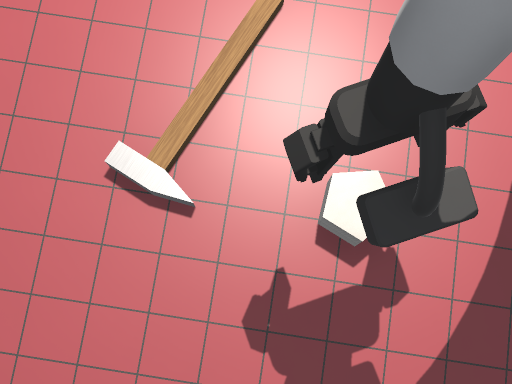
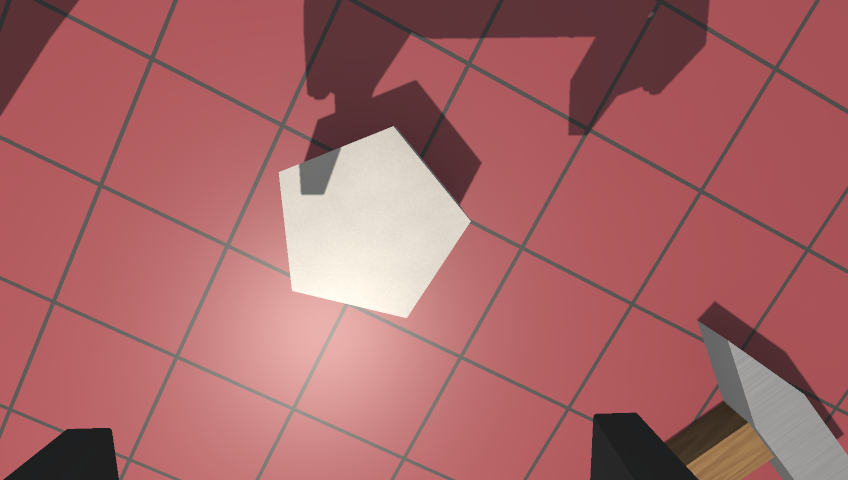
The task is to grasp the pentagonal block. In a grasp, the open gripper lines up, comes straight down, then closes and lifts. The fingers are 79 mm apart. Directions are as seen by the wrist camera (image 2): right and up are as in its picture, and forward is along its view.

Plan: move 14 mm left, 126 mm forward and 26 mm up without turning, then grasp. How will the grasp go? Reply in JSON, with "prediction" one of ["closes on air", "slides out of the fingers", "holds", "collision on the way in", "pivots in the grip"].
{"prediction": "holds"}

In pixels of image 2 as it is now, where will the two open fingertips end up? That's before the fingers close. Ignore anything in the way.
(263, 274) and (460, 270)

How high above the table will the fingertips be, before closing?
21 mm

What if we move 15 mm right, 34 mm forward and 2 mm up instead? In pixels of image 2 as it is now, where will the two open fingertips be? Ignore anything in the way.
(270, 406) and (611, 396)
